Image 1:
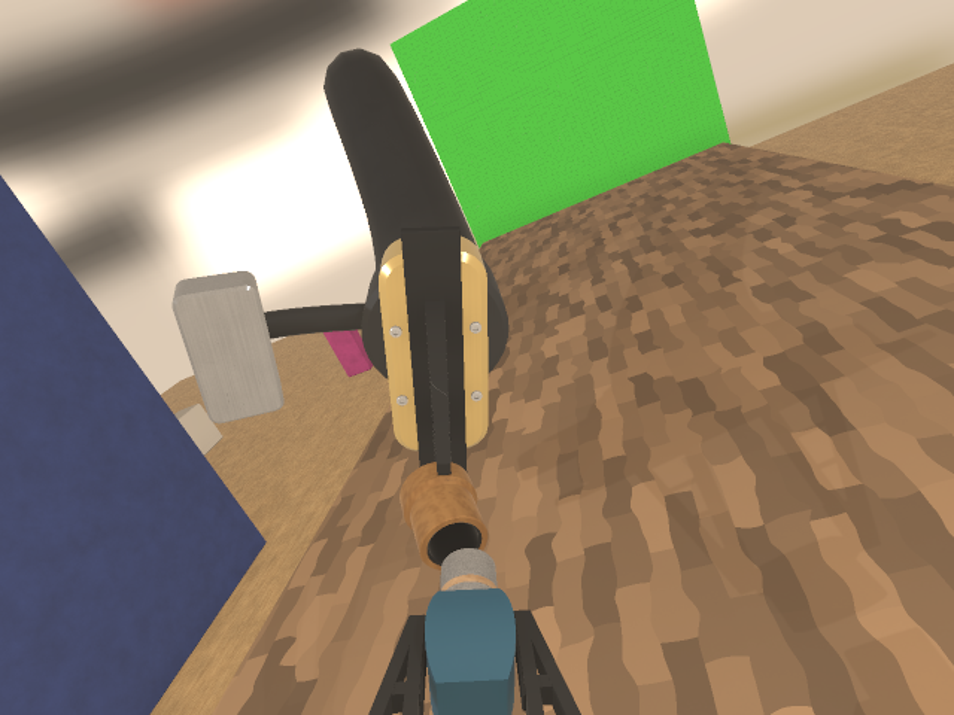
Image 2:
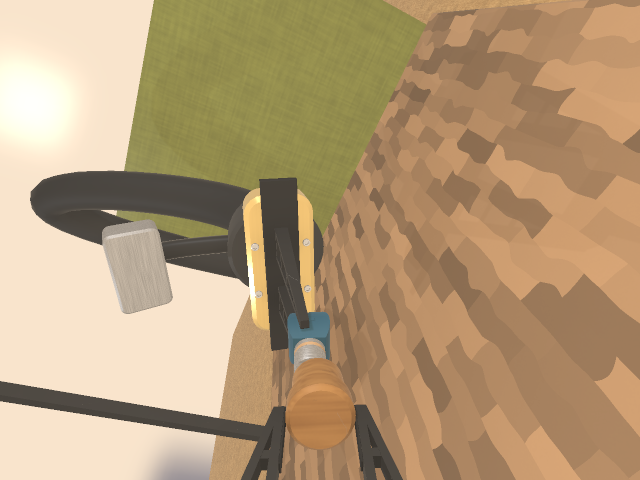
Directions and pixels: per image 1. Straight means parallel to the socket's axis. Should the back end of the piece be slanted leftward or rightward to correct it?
It should be slanted rightward.
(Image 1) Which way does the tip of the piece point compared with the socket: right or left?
Right
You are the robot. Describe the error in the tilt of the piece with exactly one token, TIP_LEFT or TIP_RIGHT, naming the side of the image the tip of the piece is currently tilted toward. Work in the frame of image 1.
TIP_RIGHT
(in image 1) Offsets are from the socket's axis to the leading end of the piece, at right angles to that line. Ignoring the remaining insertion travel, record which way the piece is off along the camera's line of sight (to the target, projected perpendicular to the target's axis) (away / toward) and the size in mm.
Toward, 2 mm
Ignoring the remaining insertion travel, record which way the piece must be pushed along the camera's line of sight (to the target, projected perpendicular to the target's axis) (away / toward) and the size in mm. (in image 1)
Away, 2 mm
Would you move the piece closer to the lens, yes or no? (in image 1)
No
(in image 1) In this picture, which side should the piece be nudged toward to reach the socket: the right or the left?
It should be nudged toward the left.
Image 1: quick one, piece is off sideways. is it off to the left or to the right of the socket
to the right
